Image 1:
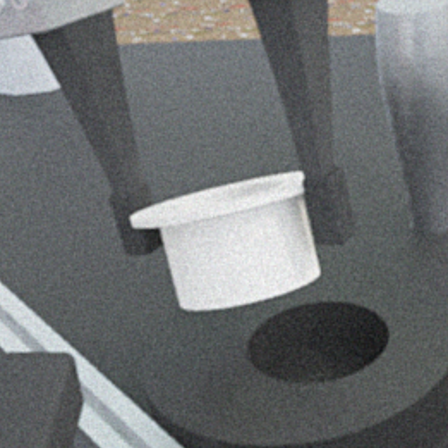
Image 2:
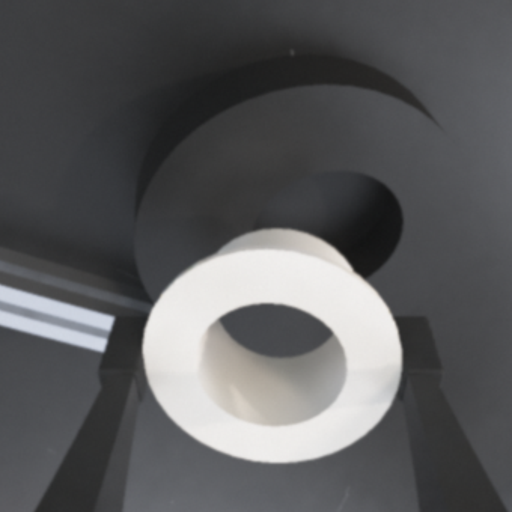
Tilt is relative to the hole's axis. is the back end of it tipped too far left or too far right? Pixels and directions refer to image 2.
left
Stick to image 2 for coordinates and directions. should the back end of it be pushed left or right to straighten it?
right
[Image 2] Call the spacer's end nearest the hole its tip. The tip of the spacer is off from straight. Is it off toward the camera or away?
away
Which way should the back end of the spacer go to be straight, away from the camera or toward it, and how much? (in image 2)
Away from the camera, 18 degrees.
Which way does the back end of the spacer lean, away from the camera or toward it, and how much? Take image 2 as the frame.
Toward the camera, 18 degrees.
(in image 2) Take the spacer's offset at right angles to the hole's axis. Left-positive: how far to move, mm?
-16.3 mm
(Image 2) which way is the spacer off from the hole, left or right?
left
